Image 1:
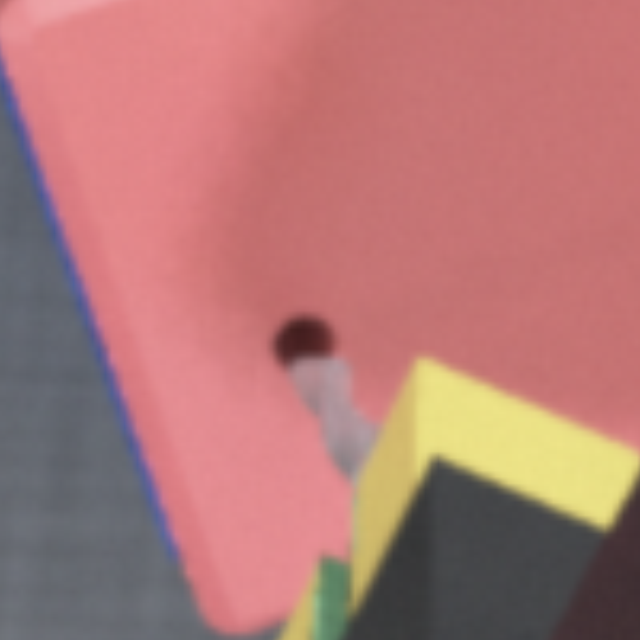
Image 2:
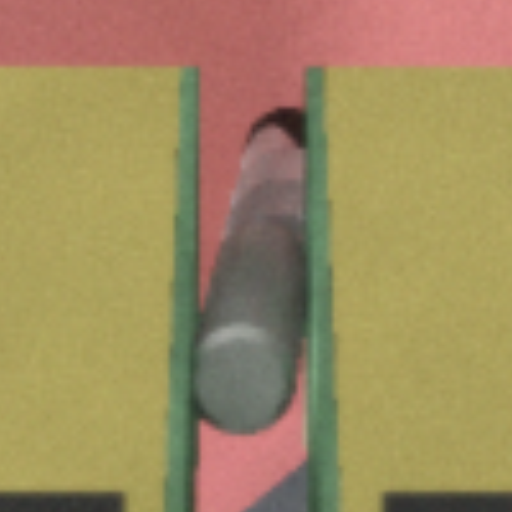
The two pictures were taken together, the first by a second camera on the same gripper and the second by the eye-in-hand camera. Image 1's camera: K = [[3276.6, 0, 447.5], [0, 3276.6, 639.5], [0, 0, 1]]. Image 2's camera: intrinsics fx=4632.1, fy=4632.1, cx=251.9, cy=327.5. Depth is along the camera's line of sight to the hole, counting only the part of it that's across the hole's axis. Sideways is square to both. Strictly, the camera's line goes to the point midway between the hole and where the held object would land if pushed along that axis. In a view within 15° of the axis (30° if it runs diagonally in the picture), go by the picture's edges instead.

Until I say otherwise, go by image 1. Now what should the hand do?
It's lined up and straight, so guide it straight in.
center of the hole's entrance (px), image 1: [304, 345]
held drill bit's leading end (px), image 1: [318, 369]
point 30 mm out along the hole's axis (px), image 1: [416, 560]
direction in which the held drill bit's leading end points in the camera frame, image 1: [-0.24, -0.47, 0.85]
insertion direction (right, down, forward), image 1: [-0.24, -0.47, 0.85]
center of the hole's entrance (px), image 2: [288, 151]
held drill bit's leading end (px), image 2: [283, 164]
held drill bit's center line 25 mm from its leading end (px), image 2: [266, 252]
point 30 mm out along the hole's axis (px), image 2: [268, 257]
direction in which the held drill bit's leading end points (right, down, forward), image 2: [0.03, -0.17, 0.98]
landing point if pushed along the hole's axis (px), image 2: [286, 151]
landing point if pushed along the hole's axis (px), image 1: [305, 343]

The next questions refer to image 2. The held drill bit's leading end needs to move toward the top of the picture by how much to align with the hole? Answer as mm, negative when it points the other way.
0.0
